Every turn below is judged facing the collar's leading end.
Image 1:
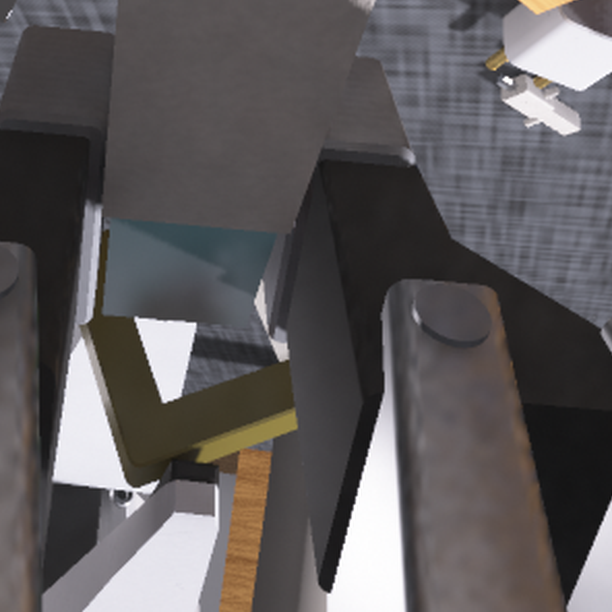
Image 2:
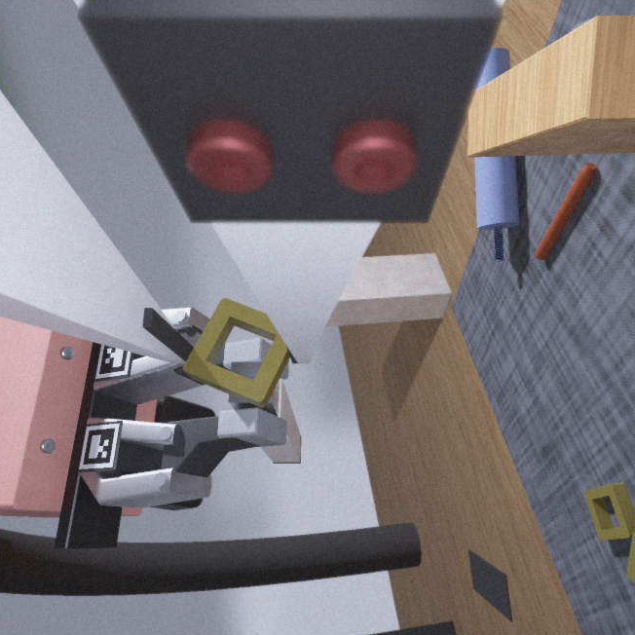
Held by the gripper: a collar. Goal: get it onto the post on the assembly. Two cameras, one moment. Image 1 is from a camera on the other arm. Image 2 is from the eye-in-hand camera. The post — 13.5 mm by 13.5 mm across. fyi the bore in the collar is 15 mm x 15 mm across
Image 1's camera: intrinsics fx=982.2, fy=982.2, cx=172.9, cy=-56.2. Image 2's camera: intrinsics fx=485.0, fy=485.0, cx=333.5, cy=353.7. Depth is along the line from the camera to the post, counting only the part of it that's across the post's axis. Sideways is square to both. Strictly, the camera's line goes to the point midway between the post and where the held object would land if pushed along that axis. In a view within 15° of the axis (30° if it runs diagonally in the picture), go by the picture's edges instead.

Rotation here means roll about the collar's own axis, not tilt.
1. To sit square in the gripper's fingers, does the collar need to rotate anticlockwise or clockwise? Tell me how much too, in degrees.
Clockwise, 22.9 deg

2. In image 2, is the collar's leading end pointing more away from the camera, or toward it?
Away

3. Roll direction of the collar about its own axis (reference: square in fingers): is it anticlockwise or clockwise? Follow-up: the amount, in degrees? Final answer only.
Anticlockwise, 22.9 deg
